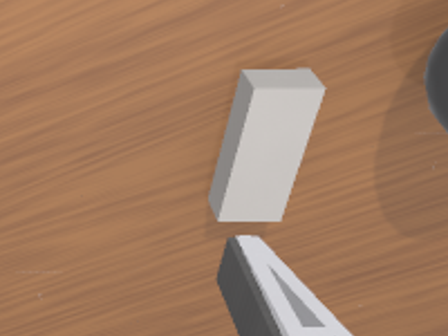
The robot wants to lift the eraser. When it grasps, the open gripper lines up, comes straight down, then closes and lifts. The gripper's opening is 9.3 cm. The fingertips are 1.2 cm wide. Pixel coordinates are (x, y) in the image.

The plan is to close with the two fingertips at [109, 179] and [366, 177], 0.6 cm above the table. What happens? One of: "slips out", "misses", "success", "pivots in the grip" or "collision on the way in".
success
